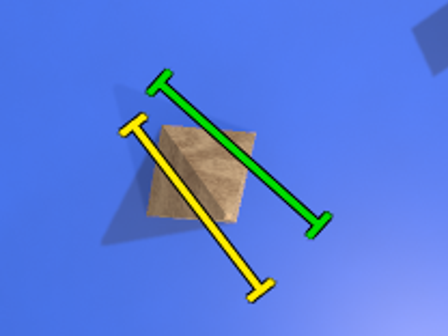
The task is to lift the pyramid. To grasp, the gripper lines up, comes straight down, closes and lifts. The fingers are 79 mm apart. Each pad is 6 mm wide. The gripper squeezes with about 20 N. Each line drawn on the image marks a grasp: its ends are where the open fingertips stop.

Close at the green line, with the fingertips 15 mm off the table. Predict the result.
It slips out as the fingers close.
